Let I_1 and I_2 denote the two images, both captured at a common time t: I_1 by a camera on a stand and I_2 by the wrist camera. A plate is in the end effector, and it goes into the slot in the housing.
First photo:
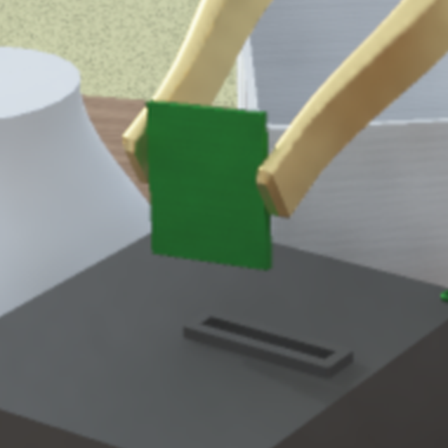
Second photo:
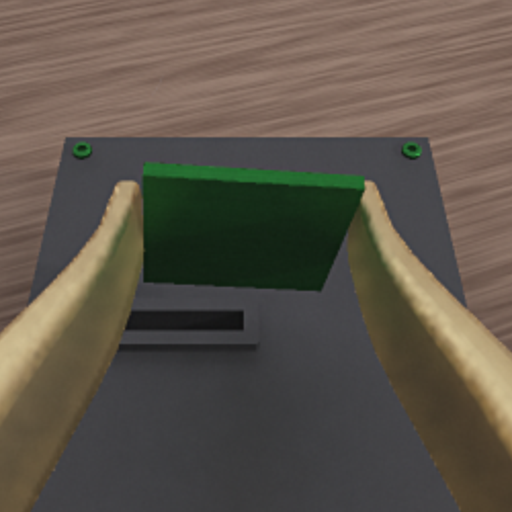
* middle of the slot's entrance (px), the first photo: (267, 337)
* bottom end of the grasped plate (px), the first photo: (211, 261)
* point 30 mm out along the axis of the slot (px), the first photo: (264, 225)
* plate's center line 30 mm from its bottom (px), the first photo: (207, 142)
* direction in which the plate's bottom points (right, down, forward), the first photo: [0.02, 0.99, 0.13]
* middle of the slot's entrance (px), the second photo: (156, 320)
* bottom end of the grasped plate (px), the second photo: (233, 281)
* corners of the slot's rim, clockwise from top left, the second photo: (70, 310), (244, 310), (243, 330), (67, 330)
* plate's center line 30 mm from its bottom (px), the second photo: (249, 204)
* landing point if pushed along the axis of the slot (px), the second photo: (234, 322)
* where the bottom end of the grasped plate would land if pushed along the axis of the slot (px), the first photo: (213, 321)
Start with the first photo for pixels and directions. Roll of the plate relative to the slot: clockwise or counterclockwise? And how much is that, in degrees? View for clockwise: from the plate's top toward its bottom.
0°
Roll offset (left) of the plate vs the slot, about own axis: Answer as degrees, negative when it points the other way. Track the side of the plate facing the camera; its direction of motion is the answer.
0
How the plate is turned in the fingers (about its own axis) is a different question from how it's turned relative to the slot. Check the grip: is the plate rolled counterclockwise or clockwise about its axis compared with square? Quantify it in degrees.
0°
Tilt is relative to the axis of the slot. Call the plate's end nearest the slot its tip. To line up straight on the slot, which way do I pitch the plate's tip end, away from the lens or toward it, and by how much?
Away from the lens, 9°
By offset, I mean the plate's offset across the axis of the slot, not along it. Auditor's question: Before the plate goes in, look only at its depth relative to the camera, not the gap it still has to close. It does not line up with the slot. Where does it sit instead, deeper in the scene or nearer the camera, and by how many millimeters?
Deeper in the scene, 10.6 mm
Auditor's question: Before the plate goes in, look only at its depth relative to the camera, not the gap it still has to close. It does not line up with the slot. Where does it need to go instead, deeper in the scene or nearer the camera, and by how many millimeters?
Nearer the camera, 10.6 mm
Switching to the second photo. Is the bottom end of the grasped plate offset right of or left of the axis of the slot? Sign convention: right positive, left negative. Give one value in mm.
16.6
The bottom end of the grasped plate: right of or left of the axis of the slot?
right
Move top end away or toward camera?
away
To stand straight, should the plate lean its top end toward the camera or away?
away
